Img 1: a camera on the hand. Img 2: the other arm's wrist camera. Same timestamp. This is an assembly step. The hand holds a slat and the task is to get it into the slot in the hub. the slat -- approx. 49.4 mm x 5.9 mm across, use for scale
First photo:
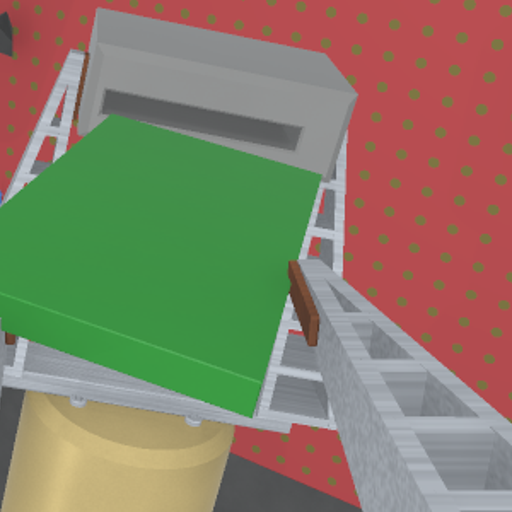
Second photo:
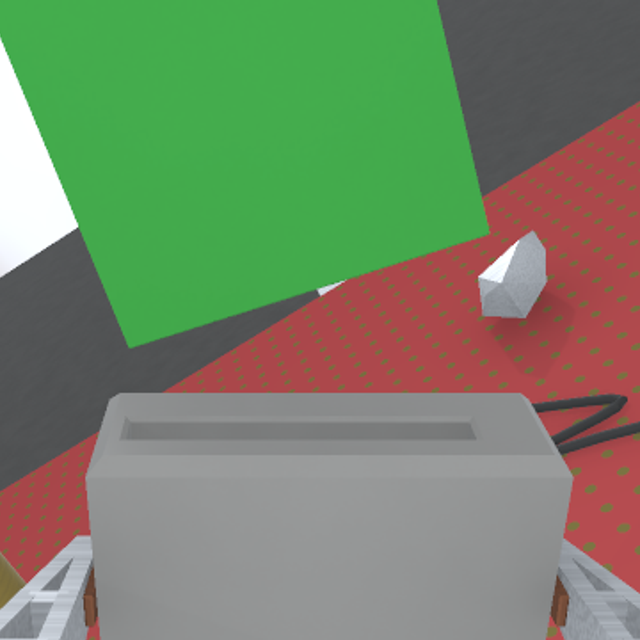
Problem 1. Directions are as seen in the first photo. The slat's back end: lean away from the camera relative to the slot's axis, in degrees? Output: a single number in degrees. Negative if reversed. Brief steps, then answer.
Leading end at (211, 155)
50 mm back along its center line: (156, 235)
If it were straight, that would be at (243, 261)
The difference has a component of 41.8 px toward the camera
At about 5.0 px/mm, that's 41.8 / 5.0 = 8.4 mm
Its back end leans asin(8.4 / 50) = 10° that way, so its leading end points away from the camera
Answer: -10
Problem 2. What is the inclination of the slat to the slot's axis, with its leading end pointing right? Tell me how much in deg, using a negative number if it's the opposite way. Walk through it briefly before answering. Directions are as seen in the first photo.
Leading end at (211, 155)
50 mm back along its center line: (156, 235)
If it were straight, that would be at (243, 261)
The difference has a component of 74.9 px left
At about 5.64 px/mm, that's 74.9 / 5.64 = 13.3 mm
Its back end leans asin(13.3 / 50) = 15° that way, so its leading end points right
Answer: 15
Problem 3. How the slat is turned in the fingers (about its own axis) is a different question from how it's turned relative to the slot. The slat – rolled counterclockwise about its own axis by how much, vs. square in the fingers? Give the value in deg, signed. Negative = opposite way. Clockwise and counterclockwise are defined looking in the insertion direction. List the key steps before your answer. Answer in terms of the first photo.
Across its leading end, its midline runs from (109, 125) to (318, 186)
Square in the fingers, that would run from (107, 144) to (322, 166)
So it's rolled about 11° clockwise
Answer: -11
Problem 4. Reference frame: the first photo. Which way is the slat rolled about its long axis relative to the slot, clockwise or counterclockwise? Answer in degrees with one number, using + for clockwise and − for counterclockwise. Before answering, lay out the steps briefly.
Across its leading end, its midline runs from (109, 125) to (318, 186)
Matched to the slot, that would run from (109, 123) to (318, 187)
So it's rolled about 1° counterclockwise
Answer: -1
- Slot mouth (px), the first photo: (202, 121)
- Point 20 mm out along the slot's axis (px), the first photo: (211, 152)
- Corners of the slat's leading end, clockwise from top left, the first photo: (112, 113), (322, 174), (315, 198), (107, 136)
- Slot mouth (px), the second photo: (300, 427)
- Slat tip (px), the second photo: (304, 286)
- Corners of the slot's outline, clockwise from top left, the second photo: (130, 417), (469, 417), (478, 437), (124, 437)
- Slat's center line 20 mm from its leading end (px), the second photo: (257, 140)
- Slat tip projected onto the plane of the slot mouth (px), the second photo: (300, 428)
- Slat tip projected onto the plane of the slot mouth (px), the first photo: (202, 122)
